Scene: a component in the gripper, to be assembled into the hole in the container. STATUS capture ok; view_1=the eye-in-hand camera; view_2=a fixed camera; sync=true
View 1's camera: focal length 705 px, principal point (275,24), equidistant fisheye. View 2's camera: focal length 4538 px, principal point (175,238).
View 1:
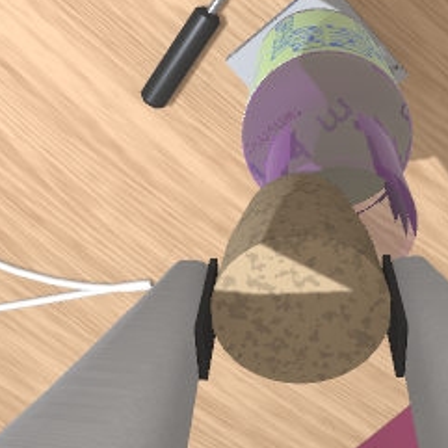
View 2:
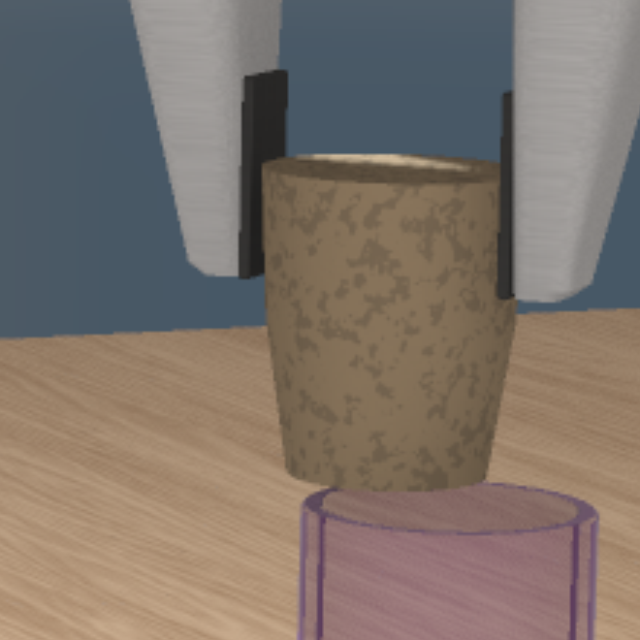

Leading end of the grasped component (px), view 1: (299,223)
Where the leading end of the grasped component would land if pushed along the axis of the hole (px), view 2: (385,494)
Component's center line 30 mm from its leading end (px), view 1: (300,301)

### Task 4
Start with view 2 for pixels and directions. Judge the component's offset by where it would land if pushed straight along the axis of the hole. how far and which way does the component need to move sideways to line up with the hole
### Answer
7.1 mm right

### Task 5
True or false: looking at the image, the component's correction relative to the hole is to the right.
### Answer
True
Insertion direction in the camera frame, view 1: [0.02, -0.17, 0.98]

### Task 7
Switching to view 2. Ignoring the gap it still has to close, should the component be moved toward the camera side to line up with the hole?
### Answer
Yes

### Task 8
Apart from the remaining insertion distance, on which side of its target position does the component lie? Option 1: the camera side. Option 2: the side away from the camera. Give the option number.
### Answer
2
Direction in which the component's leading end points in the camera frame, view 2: [-0.02, 0.99, 0.13]
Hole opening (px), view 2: (449,506)
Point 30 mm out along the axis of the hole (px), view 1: (351,306)
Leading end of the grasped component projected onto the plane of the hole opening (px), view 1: (299,218)
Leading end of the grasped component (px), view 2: (386,473)
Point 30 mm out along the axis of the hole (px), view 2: (457,235)
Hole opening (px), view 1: (340,229)
